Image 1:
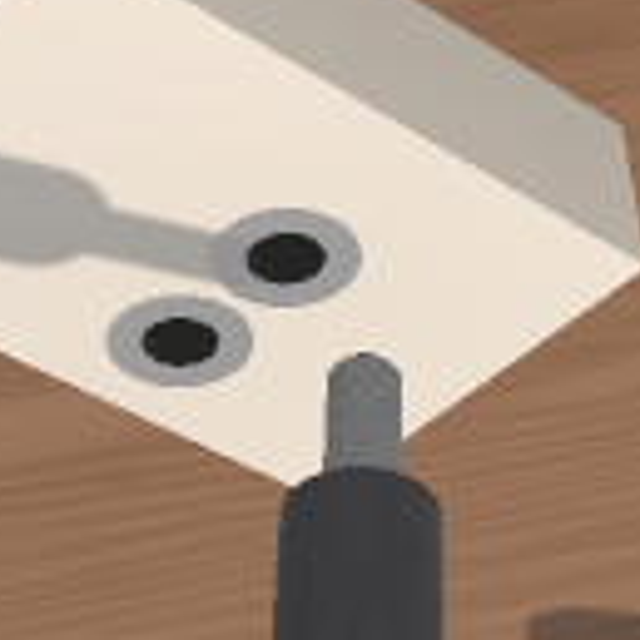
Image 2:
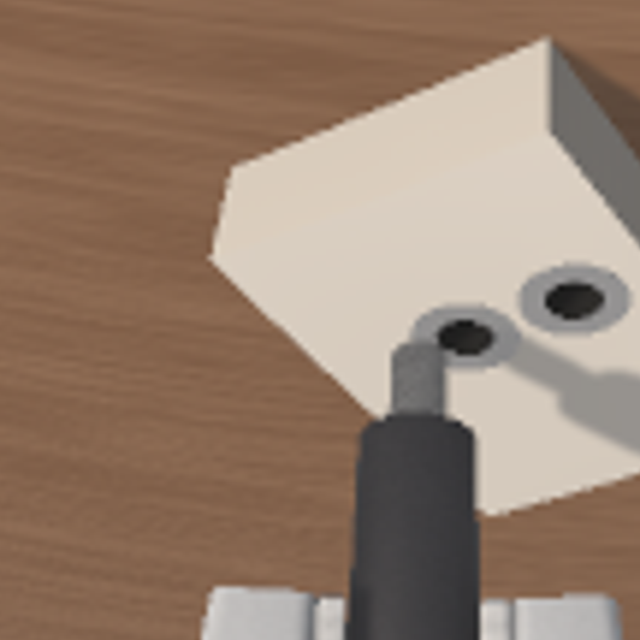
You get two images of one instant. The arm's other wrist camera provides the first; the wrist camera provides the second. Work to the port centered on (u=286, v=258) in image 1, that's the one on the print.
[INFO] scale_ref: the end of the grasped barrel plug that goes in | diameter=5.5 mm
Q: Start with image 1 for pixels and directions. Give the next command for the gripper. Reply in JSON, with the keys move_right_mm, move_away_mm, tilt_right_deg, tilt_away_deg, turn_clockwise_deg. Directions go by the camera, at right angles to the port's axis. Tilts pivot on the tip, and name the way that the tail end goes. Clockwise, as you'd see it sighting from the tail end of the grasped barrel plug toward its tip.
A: {"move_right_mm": -5.8, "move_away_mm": -4.2, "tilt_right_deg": 3, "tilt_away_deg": 1, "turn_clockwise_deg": 0}
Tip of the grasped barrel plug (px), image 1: (365, 369)
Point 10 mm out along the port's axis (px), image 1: (284, 382)
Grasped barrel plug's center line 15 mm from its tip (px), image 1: (359, 575)
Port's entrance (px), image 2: (465, 338)
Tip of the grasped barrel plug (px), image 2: (420, 350)
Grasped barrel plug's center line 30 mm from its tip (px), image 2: (413, 622)
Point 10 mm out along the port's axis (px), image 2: (461, 414)
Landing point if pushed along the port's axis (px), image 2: (423, 301)
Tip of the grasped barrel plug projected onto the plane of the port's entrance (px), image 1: (362, 292)
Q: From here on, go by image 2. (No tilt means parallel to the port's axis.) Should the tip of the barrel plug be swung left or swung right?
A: It should be swung right.
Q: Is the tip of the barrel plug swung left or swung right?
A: It's swung left.
